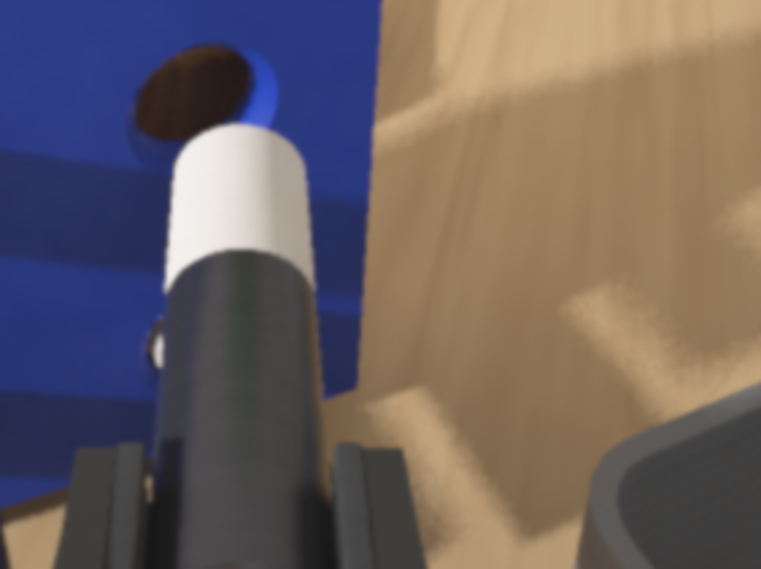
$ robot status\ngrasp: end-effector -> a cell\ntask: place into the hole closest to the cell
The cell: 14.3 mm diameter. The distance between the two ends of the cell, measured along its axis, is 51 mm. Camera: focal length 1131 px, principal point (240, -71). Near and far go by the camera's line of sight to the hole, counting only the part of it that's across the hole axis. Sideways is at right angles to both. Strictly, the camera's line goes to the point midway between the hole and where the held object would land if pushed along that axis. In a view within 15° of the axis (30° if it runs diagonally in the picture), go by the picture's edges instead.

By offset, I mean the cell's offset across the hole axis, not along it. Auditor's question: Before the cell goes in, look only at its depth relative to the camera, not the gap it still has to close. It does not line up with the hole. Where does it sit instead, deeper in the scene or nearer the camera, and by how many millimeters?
Nearer the camera, 0.9 mm

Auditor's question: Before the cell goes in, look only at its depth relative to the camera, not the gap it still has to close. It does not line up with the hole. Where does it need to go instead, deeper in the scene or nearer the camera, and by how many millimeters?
Deeper in the scene, 0.9 mm

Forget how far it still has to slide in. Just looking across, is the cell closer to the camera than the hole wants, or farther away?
closer

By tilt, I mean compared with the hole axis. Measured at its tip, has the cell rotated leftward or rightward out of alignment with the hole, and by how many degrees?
Rightward, 20°
